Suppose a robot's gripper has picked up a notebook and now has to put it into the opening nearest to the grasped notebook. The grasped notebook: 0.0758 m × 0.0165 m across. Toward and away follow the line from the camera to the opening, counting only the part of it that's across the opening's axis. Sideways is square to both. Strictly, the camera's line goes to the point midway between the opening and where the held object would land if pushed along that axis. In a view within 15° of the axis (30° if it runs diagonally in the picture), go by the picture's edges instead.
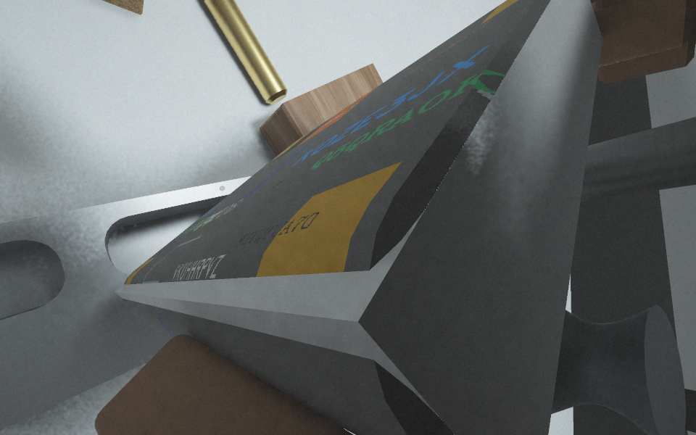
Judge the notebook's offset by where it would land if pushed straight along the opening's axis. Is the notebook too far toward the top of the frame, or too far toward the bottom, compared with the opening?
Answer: Too far toward the bottom
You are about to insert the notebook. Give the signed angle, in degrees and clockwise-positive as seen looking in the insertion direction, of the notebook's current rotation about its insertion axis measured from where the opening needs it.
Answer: -26°
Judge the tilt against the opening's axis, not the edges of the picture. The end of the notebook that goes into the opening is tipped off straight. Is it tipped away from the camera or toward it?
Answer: toward
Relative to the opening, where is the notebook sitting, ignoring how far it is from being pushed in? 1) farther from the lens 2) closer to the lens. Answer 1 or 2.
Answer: 2
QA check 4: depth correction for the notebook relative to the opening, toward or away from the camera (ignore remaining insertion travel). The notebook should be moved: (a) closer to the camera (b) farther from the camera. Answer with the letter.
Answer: b
